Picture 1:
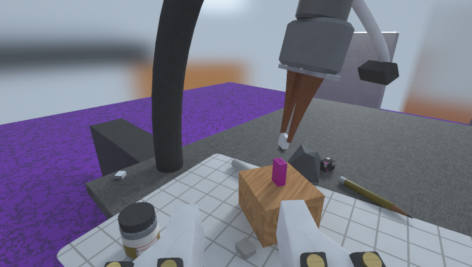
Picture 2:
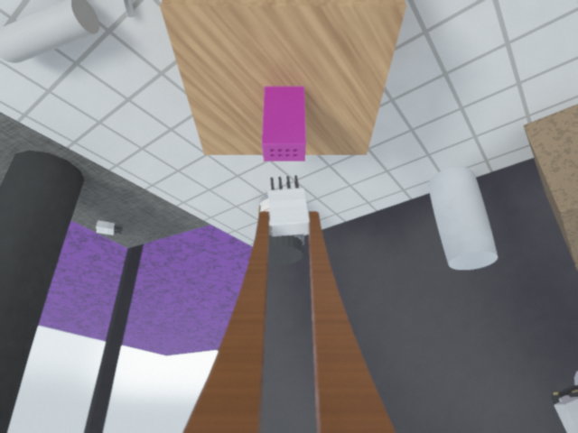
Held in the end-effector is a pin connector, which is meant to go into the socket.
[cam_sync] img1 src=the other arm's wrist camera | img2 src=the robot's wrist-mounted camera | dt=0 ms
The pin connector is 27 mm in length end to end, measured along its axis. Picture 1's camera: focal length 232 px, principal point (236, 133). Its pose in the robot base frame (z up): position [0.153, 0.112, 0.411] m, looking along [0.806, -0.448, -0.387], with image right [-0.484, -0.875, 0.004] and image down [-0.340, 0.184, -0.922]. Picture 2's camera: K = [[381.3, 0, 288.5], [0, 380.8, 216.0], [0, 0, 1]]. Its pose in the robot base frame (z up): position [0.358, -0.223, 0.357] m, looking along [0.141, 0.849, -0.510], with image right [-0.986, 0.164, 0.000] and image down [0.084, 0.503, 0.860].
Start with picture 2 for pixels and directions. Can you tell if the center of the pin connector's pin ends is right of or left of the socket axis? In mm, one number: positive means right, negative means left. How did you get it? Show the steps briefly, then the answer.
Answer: Tip at (283, 179), socket at (284, 153)
Gap along the axis ≈ 15.1 mm
Pushed straight in, it lands at (284, 153)
Its miss has a component of 0.1 px right
Scale that way ≈ 2.18 px/mm
Offset = 0.1 / 2.18 = 0.0 mm
Answer: 0.0

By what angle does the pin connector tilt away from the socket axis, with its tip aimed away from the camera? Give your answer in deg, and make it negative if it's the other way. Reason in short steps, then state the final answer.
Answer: If it were straight, the pin connector would be seen about 54° from end-on
It's seen about 47° from end-on
Its tail end leans 54 - 47 = 7° towards the camera, so its tip points away from the camera
Answer: +7

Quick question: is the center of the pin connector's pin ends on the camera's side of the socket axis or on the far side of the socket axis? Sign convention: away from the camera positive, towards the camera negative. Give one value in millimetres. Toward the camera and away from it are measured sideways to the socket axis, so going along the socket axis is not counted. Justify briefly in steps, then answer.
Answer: Picture 2: tip at (283, 179), socket at (284, 153)
Picture 1: tip at (281, 151), socket at (280, 161)
Let g be the gap along the axis, d the offset away from picture 2's camera, and s the offset to the right in picture 2
s ≈ 0.0 mm
In picture 2 it looks 11.5 mm out along the axis: 0.77 g + 0.64 d = 11.5
In picture 1 it looks 13.2 mm out along the axis: 0.88 g - 0.25 d - 0.41 s = 13.2
Solving: g = 15.0 mm, d = -0.1 mm
Answer: -0.1

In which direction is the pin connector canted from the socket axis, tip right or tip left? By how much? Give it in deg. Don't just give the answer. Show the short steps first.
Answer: Tip at (283, 179)
20 mm back along its center line: (288, 215)
If it were straight, that would be at (283, 219)
The difference has a component of 4.8 px right
At about 2.45 px/mm, that's 4.8 / 2.45 = 2.0 mm
Its tail end leans asin(2.0 / 20) = 6° that way, so its tip points left
Answer: Left, 6°
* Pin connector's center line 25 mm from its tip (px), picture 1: (285, 136)
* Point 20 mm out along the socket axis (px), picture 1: (281, 148)
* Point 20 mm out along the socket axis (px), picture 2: (283, 189)
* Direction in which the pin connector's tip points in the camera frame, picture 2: [-0.10, -0.78, 0.61]
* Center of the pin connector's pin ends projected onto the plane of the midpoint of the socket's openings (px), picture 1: (280, 161)
